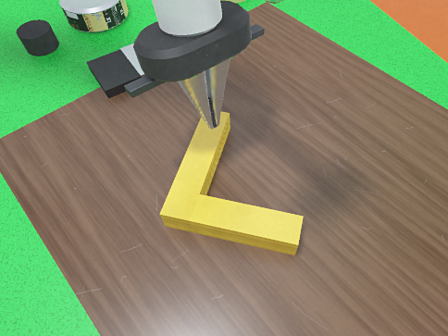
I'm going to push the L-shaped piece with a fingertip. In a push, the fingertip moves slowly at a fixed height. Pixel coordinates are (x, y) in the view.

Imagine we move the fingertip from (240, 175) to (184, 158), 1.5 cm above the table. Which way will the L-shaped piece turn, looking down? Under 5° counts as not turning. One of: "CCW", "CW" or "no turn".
CCW
